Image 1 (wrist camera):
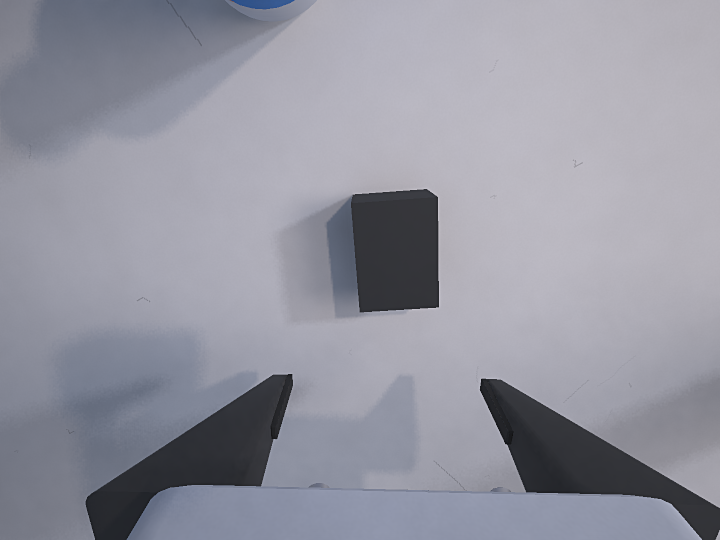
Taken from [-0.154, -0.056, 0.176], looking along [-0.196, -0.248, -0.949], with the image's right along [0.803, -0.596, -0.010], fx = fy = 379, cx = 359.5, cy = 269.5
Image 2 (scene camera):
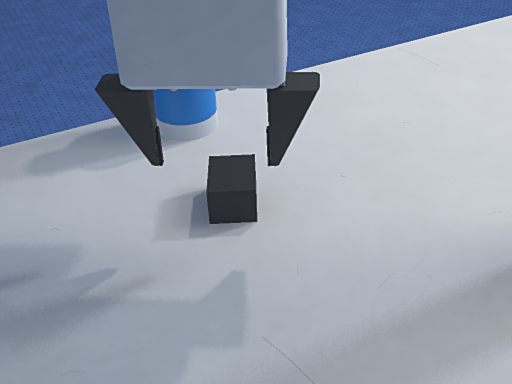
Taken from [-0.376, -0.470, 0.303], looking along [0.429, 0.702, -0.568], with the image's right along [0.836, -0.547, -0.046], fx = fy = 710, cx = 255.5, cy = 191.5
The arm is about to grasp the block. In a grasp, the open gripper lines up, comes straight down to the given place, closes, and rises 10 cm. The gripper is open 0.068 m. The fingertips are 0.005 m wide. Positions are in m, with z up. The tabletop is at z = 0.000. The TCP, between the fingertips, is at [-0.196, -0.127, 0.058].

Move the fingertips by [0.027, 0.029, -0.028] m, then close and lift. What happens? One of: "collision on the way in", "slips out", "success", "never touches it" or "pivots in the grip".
never touches it
